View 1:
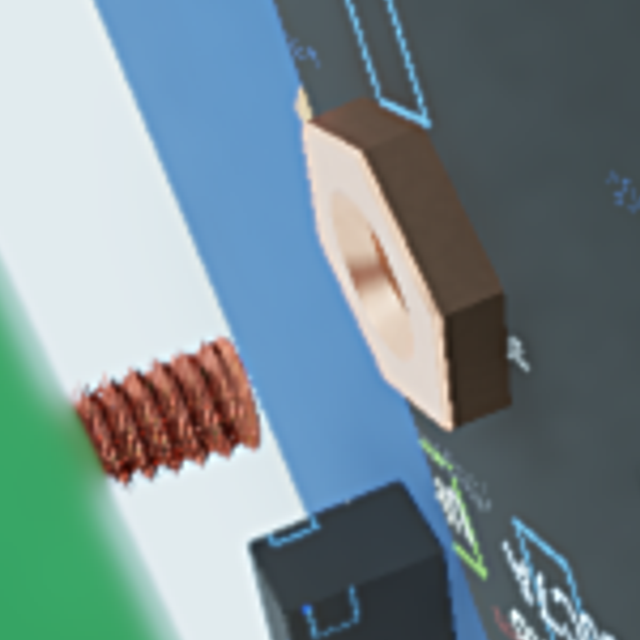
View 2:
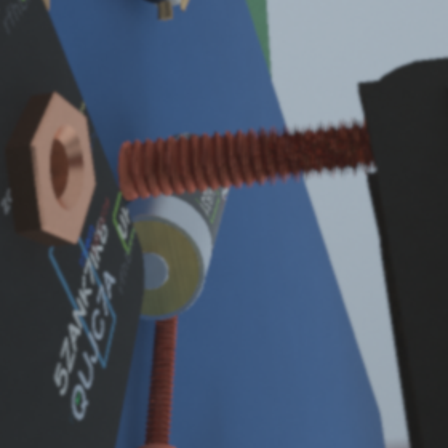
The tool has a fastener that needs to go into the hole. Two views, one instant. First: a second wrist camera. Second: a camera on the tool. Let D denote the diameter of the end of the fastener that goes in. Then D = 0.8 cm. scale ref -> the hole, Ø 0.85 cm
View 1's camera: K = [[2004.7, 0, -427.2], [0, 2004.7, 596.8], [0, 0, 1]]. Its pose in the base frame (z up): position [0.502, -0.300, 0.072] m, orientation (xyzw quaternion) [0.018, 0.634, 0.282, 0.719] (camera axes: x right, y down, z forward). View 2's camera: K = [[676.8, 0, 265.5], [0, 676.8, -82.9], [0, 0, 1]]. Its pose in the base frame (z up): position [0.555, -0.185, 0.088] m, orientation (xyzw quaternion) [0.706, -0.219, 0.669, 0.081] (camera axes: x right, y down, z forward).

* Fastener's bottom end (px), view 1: (243, 391)
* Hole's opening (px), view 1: (371, 276)
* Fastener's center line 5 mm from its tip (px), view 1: (164, 417)
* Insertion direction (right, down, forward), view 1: [0.90, -0.38, -0.19]
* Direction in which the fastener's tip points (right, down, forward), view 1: [0.93, -0.31, -0.19]
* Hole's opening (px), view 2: (67, 166)
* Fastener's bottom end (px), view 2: (125, 170)
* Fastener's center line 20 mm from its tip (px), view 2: (268, 155)
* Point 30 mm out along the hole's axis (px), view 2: (266, 136)
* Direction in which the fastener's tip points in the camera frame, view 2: [-0.99, 0.12, 0.04]
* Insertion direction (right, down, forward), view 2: [-0.98, 0.18, 0.09]
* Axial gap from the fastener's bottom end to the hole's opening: 10.4 mm
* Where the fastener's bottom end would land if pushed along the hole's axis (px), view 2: (53, 181)
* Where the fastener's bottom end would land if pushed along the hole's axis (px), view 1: (406, 323)

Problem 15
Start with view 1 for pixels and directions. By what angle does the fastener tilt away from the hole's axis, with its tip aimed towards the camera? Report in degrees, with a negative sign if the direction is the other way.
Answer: -0.3

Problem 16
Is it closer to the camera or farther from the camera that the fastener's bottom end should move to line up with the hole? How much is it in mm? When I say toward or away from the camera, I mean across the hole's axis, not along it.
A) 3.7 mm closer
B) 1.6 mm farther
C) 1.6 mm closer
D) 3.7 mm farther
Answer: D

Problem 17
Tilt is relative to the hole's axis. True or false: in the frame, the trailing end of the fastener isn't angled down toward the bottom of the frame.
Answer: True
